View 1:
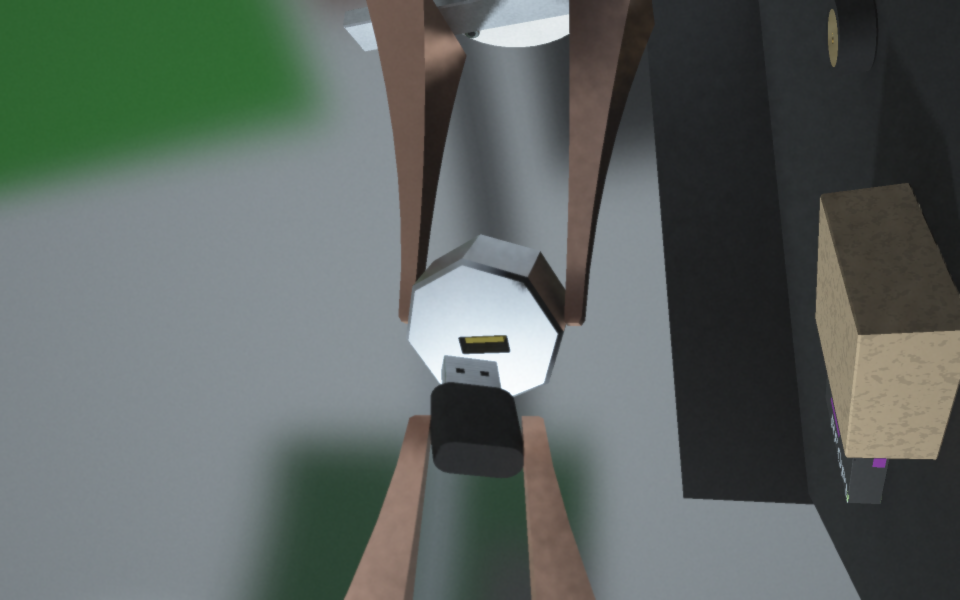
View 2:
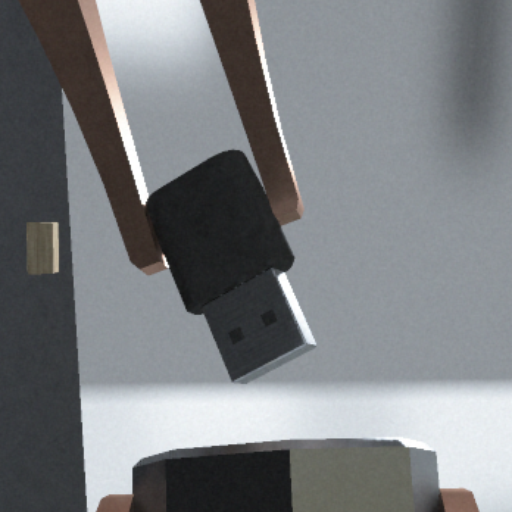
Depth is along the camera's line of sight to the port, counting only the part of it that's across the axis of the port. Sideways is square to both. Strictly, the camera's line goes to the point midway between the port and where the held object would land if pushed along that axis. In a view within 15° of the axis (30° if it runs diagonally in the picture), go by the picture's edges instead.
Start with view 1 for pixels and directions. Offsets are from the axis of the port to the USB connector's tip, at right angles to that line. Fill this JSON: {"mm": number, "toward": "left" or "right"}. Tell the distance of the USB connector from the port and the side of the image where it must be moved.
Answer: {"mm": 0.9, "toward": "right"}

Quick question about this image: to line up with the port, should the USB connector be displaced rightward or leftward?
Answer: It should be displaced rightward.

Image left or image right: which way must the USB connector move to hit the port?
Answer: Image right

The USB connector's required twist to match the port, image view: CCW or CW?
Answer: CCW

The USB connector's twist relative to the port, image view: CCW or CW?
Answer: CW

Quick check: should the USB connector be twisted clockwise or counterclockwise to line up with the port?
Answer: counterclockwise

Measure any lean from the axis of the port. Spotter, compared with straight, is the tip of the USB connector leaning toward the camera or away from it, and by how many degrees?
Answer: Away from the camera, 9°

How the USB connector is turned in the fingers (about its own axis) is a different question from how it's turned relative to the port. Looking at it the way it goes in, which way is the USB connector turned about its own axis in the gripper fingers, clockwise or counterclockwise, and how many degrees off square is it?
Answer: 12° clockwise

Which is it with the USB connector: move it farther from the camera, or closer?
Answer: Move it farther from the camera, 1.4 mm.

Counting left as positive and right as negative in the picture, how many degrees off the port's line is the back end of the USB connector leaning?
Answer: -18°
